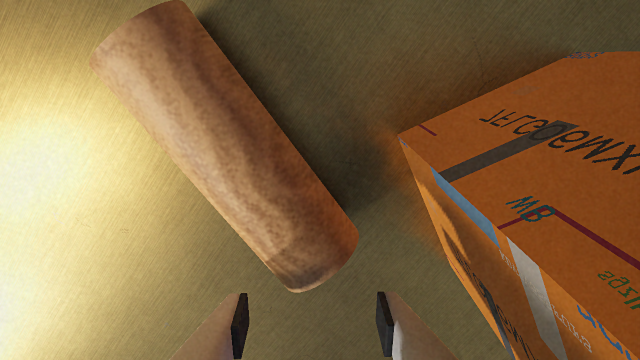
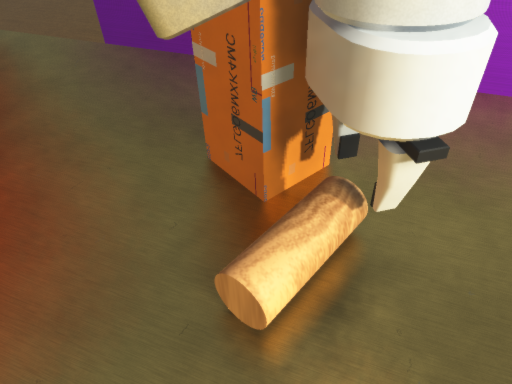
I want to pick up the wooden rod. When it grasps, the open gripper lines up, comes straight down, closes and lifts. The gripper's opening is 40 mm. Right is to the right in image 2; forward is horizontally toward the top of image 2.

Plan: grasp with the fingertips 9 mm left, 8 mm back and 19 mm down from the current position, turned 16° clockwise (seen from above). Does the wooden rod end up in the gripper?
No.
